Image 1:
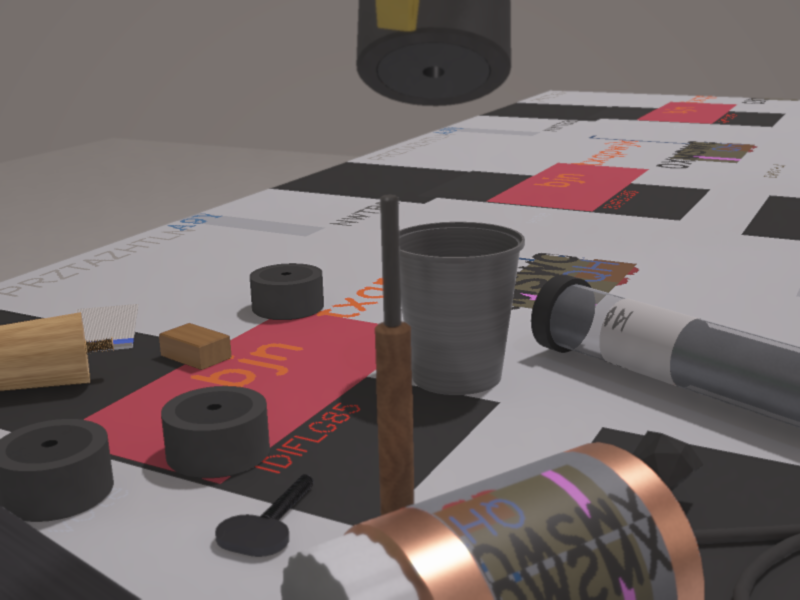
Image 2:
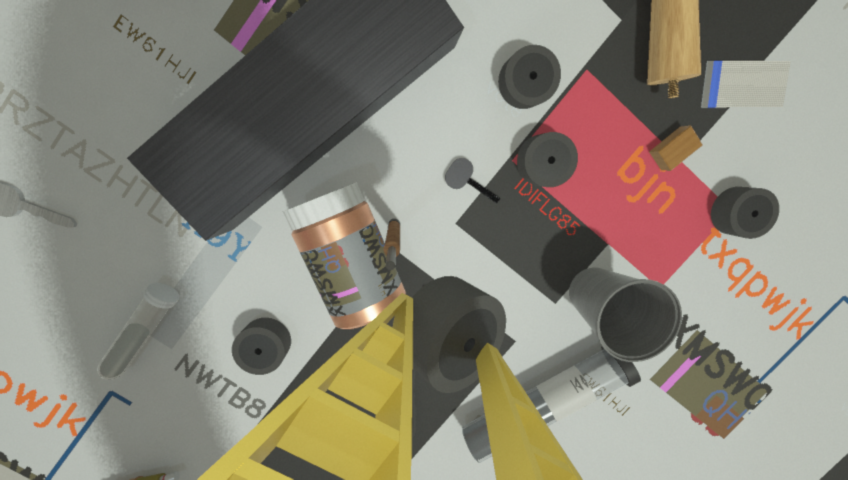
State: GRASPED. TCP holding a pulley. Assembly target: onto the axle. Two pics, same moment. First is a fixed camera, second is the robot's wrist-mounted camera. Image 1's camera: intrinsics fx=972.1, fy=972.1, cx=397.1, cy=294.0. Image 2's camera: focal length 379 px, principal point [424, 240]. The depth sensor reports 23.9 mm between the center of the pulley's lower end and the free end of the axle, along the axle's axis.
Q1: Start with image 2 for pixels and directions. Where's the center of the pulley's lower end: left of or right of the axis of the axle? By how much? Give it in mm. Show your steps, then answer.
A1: Leading end at [435, 320], axle at [390, 265]
Gap along the axis ≈ 23.9 mm
Pushed straight on, it lands at [430, 297]
Its miss has a component of 37.4 px right
Scale that way ≈ 2.41 px/mm
Offset = 37.4 / 2.41 = 15.5 mm
Final answer: 15.5 mm right

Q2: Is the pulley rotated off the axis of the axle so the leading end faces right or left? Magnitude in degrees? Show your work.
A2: Leading end at [435, 320]
10 mm back along its center line: [454, 333]
If it were straight, that would be at [438, 332]
The difference has a component of 15.9 px right
At about 2.97 px/mm, that's 15.9 / 2.97 = 5.4 mm
Its tail end leans asin(5.4 / 10) = 33° that way, so its leading end points left
Final answer: 33° left

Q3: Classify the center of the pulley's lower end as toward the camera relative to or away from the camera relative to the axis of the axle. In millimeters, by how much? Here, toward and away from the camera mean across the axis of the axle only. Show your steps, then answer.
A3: Image 2: leading end at [435, 320], axle at [390, 265]
Image 1: leading end at [433, 72], axle at [389, 196]
Let g be the gap along the axis, d the offset away from image 2's camera, and s the offset to the right in image 2
s ≈ 15.5 mm
In image 2 it looks 17.8 mm out along the axis: 0.27 g + 0.95 d - 0.18 s = 17.8
In image 1 it looks 27.5 mm out along the axis: 0.98 g + 0.06 d + 0.21 s = 27.5
Solving: g = 23.8 mm, d = 14.9 mm
Final answer: 14.9 mm away

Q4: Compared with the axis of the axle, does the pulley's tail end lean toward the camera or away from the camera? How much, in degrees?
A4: 13° away
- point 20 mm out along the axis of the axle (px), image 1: [386, 101]
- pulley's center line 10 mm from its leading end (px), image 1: [434, 32]
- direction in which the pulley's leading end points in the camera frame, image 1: [-0.02, 0.96, -0.28]
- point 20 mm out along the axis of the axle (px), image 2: [388, 280]
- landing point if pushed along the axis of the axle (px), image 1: [434, 177]

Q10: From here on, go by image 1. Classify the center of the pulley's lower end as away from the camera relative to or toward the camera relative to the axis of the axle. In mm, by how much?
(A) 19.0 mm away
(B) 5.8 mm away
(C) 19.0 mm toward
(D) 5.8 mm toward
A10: A

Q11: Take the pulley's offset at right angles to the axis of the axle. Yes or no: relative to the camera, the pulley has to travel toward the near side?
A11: Yes
